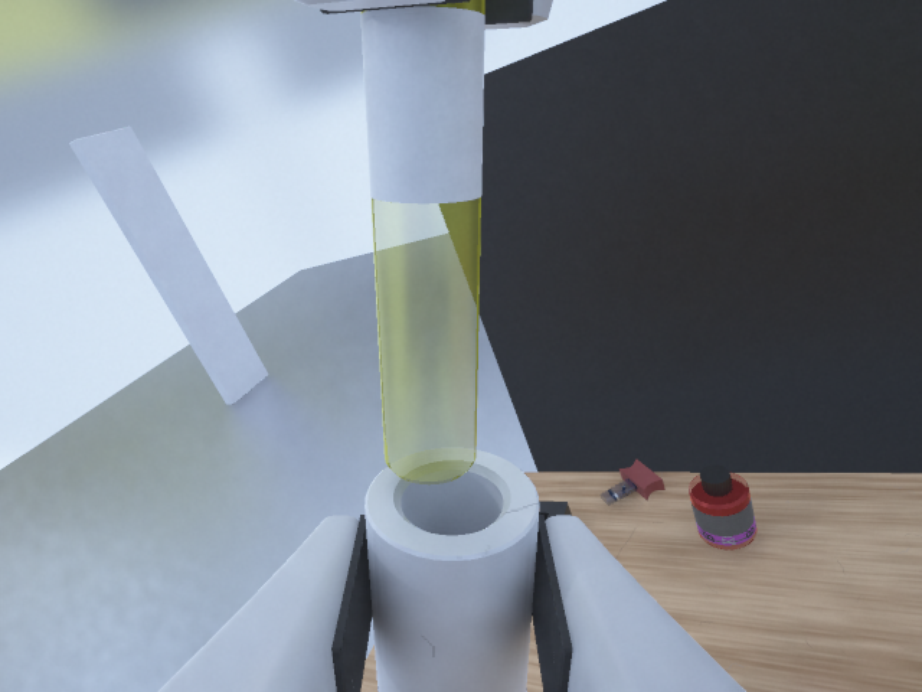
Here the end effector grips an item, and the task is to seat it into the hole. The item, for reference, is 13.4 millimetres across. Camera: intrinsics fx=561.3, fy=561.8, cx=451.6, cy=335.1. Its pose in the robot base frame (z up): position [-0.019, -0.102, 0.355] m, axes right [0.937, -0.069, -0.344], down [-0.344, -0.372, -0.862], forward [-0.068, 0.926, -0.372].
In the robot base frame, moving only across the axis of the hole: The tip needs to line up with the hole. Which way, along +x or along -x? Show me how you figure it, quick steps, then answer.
Move right ≈ 3.1 mm, along [0.94, -0.05, -0.34]
Move to the far side ≈ -4.4 mm, along [0.04, 1.00, -0.02]
x: 3.1 × 0.94 + -4.4 × 0.04 = 2.7 mm
Final answer: +x
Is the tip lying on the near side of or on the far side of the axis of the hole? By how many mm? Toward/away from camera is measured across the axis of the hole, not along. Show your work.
Tip at (430, 459), hole at (452, 494)
Gap along the axis ≈ 2.9 mm
Pushed straight in, it lands at (430, 475)
Its miss has a component of 18.9 px to the far side
Scale that way ≈ 4.27 px/mm
Offset = 18.9 / 4.27 = 4.4 mm
Final answer: 4.4 mm to the far side
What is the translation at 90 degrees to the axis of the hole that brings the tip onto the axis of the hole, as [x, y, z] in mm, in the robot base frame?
[2.7, -4.6, -1.0]
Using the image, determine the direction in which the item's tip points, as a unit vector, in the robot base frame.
[-0.34, 0.00, -0.94]
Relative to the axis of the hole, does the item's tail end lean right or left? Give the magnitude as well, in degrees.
0°
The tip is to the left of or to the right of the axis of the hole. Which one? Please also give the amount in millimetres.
3.1 mm left
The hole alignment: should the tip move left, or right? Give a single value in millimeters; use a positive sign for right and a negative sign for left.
+3.1
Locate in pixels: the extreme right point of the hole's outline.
(503, 493)
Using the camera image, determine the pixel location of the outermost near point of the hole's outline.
(453, 529)
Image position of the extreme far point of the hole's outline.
(451, 464)
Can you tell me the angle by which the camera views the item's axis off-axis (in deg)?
56
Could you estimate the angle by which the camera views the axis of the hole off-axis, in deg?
52
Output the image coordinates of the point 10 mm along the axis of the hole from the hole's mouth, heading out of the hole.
(452, 433)
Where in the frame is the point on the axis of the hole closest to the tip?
(452, 477)
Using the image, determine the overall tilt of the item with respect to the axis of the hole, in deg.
0
